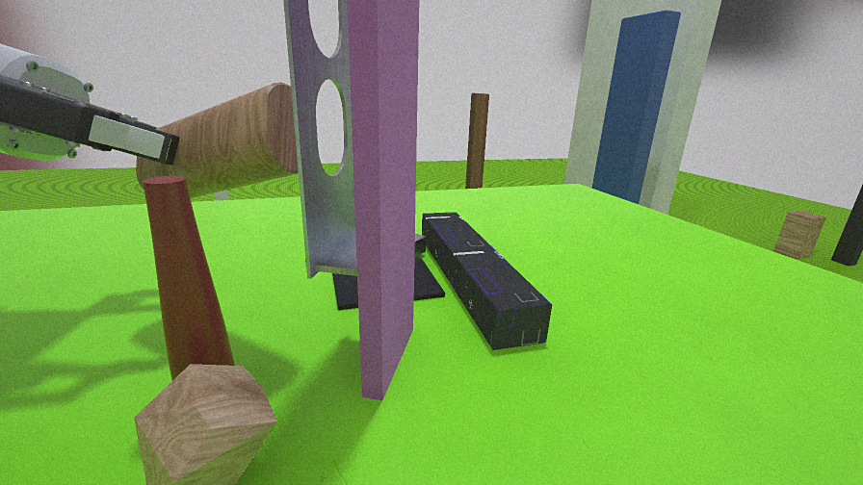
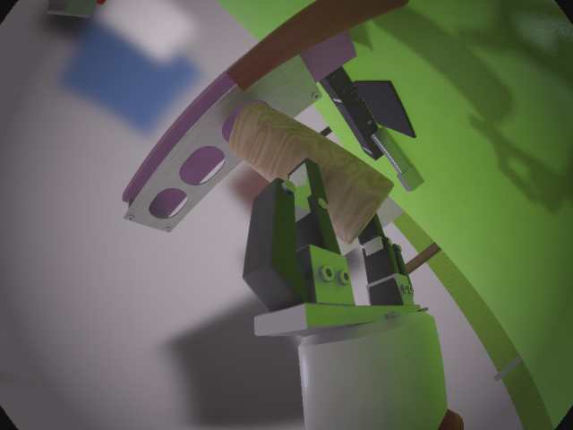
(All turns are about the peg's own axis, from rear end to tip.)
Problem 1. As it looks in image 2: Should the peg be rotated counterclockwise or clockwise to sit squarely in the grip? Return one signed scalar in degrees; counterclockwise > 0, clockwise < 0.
-16.0

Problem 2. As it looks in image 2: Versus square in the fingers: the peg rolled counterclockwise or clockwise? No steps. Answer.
counterclockwise

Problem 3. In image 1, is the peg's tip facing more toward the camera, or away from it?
toward

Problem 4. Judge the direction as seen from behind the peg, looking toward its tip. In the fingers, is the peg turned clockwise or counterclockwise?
counterclockwise
